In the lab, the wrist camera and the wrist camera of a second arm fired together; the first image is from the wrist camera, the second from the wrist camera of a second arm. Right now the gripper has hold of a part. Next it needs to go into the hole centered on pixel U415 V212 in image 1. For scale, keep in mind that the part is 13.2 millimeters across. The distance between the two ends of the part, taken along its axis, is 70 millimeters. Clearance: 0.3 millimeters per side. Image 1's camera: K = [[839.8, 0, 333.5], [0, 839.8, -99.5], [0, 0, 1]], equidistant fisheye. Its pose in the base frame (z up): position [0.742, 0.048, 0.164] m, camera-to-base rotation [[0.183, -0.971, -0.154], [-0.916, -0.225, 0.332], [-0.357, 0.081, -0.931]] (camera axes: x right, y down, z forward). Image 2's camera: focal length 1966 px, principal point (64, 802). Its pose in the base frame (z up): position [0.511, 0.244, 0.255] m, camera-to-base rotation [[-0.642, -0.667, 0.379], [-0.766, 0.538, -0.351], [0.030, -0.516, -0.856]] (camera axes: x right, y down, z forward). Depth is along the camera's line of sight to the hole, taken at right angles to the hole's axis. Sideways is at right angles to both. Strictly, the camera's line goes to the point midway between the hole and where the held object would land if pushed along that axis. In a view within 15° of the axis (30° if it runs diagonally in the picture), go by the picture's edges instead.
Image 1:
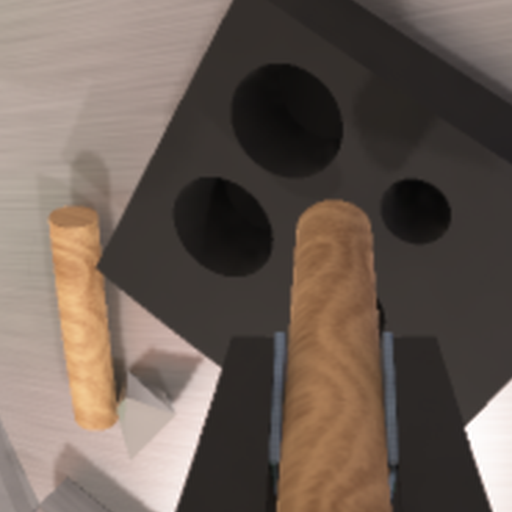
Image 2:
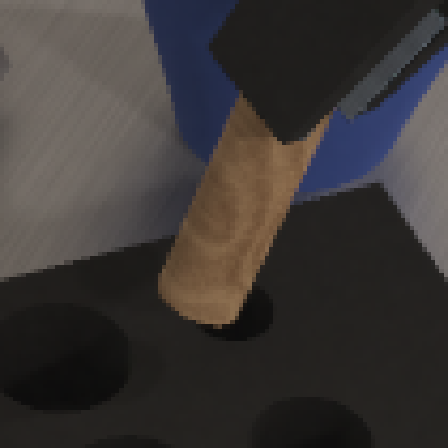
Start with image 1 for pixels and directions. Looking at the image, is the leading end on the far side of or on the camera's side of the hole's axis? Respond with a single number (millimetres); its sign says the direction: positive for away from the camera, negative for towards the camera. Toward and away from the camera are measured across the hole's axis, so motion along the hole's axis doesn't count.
6.4
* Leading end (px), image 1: (333, 231)
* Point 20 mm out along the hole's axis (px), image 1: (382, 261)
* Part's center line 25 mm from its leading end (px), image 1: (333, 318)
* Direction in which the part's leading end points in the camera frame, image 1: [0.00, -0.19, 0.98]
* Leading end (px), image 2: (197, 298)
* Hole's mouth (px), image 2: (232, 309)
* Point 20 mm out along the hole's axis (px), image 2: (246, 213)
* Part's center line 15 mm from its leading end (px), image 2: (235, 214)
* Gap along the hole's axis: 11.5 mm
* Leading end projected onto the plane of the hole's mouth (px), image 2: (190, 352)
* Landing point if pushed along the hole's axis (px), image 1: (355, 205)
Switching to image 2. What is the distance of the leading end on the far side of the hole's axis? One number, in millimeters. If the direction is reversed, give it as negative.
-10.2
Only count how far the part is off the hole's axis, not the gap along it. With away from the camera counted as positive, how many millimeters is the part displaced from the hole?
-10.2 mm
